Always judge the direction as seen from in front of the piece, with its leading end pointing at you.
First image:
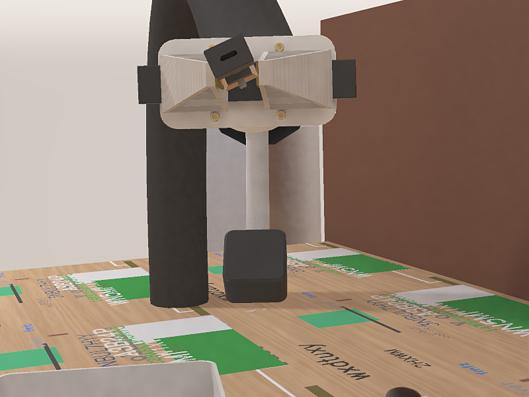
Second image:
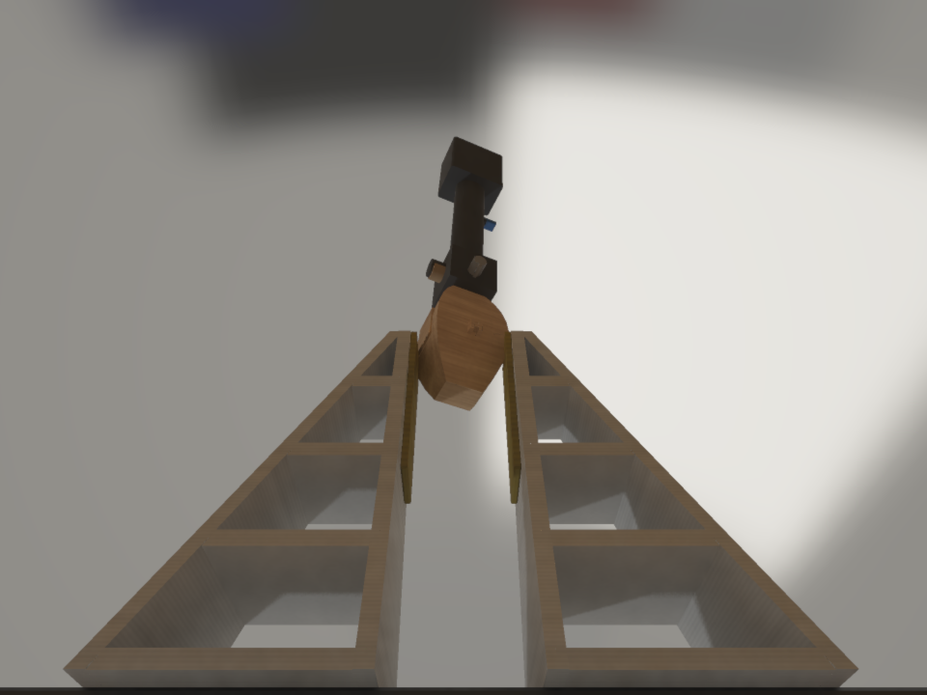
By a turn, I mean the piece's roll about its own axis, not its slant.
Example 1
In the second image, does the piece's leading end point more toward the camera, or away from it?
Away
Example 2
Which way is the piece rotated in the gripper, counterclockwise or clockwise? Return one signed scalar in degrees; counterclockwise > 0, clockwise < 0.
23.2
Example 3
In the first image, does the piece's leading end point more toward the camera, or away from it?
Toward
